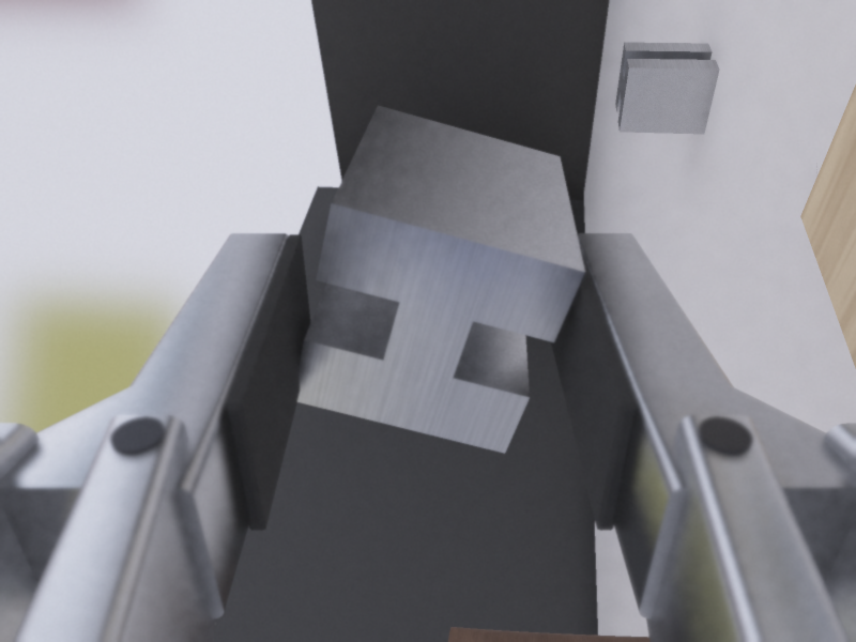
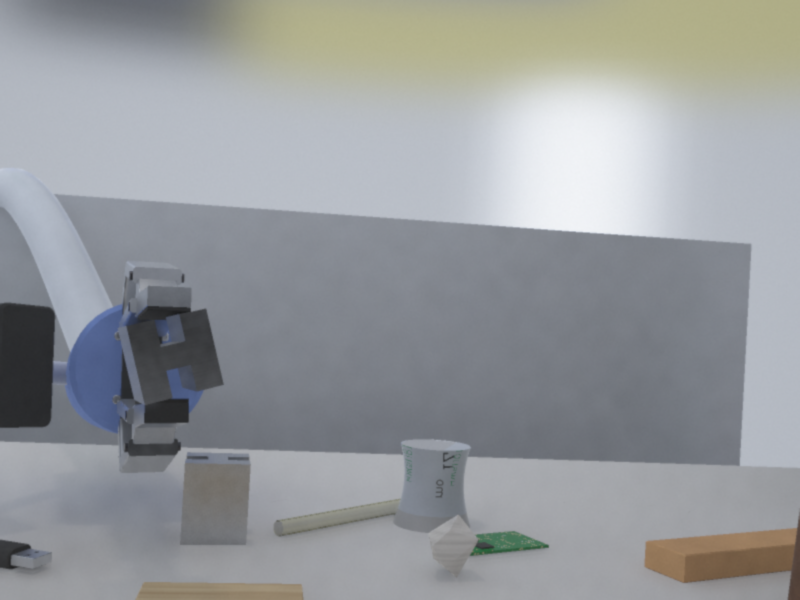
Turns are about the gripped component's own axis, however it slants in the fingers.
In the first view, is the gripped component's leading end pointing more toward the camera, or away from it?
Away

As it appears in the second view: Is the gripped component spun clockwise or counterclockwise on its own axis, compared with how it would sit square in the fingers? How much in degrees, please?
15° counterclockwise

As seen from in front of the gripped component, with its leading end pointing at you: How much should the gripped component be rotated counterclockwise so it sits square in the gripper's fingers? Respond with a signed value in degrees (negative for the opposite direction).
-15

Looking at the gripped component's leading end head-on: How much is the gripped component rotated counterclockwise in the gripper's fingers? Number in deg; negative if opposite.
15

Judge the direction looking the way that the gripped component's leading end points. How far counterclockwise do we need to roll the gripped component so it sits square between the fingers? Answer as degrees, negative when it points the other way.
15
